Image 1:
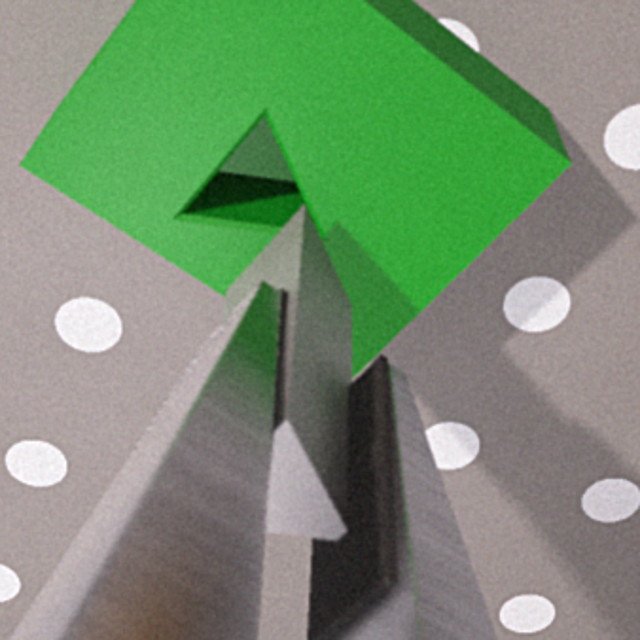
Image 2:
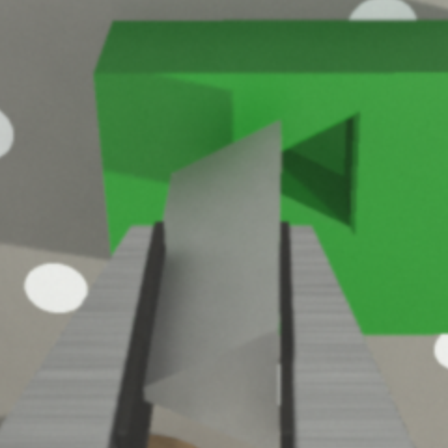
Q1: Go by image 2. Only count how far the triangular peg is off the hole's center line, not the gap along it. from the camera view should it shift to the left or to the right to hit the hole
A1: to the right
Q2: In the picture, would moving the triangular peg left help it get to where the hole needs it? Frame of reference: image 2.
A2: No
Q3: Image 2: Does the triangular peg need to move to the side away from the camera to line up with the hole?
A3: Yes
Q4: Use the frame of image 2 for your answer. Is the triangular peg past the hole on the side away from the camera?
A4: No
